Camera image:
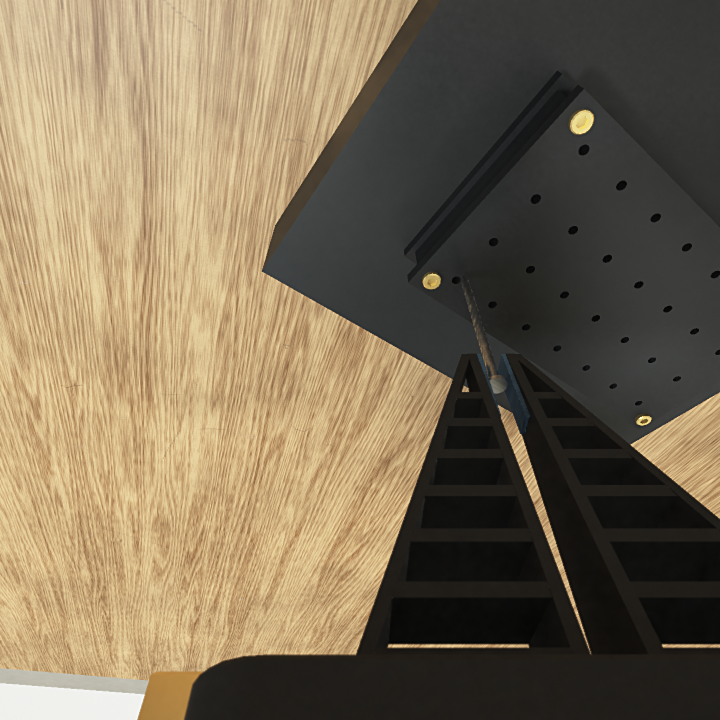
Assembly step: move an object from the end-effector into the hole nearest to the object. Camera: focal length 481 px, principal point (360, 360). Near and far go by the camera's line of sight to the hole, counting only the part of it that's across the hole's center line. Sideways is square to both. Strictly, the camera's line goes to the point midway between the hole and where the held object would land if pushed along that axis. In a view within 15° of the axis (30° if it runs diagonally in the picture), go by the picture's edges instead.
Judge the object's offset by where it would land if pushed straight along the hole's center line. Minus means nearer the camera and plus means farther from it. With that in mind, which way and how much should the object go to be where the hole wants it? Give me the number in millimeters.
+1 mm

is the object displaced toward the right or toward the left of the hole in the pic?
toward the right

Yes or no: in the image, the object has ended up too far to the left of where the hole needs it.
No

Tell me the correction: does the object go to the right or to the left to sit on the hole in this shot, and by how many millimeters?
To the left, 3 millimeters
